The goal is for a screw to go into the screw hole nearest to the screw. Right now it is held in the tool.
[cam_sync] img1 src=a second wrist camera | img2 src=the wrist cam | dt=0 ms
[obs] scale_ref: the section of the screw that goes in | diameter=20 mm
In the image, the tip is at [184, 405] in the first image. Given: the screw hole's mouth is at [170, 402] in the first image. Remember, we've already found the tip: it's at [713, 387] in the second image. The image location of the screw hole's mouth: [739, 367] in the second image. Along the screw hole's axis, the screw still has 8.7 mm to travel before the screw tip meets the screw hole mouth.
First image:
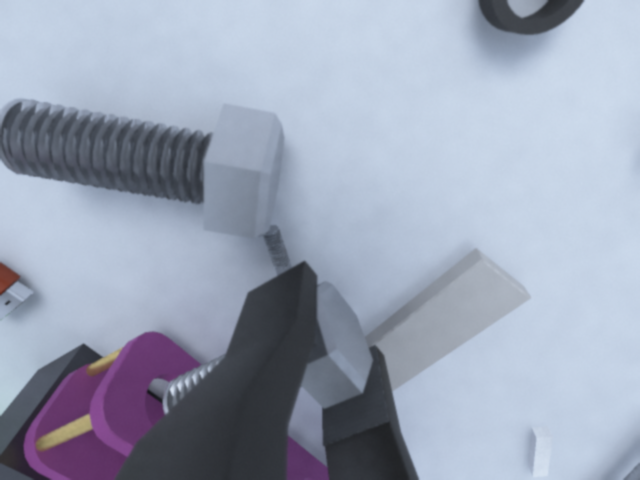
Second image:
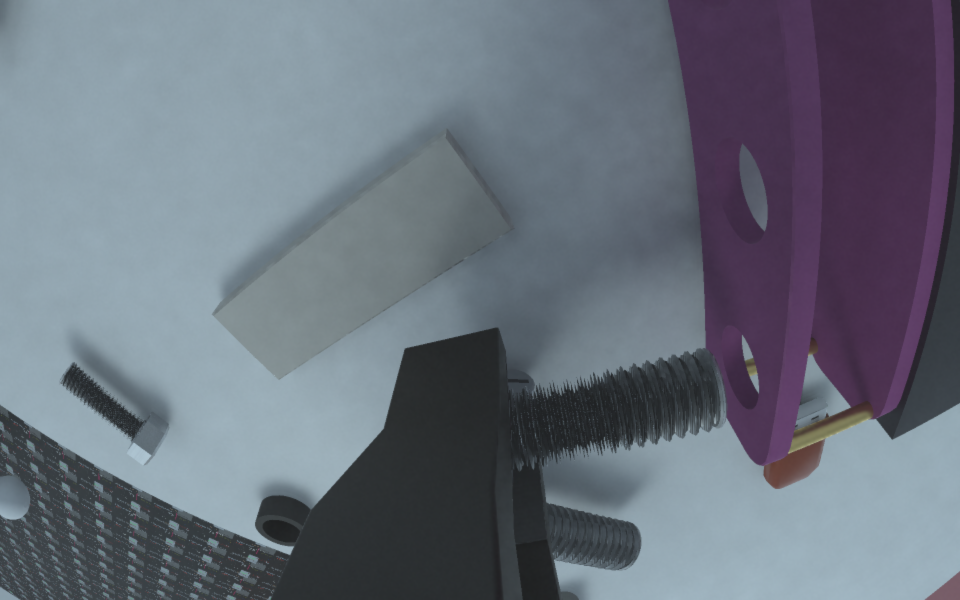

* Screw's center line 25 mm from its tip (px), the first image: [240, 379]
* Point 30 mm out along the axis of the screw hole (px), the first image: [232, 375]
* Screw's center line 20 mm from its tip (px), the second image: [632, 406]
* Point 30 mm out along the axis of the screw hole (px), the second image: [624, 402]
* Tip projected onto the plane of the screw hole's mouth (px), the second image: [746, 377]
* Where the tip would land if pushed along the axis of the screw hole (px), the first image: [166, 412]
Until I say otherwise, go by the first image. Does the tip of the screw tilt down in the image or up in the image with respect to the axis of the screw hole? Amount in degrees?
1° down
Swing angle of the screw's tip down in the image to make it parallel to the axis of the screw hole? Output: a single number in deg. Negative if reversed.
-1
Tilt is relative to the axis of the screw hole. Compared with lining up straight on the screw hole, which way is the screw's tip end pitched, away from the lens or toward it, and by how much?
Toward the lens, 3°
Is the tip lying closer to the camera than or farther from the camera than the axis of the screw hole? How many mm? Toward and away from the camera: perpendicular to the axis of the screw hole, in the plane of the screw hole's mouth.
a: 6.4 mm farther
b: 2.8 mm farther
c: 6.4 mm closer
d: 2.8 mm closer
d
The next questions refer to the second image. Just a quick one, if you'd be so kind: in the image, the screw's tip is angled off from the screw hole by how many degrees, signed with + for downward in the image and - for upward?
+3°
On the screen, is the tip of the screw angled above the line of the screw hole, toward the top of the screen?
No
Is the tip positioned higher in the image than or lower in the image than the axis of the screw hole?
Lower
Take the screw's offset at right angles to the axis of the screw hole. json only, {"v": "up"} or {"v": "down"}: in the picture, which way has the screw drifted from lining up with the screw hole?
{"v": "down"}
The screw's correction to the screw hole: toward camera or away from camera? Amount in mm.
Away from camera, 2.7 mm.
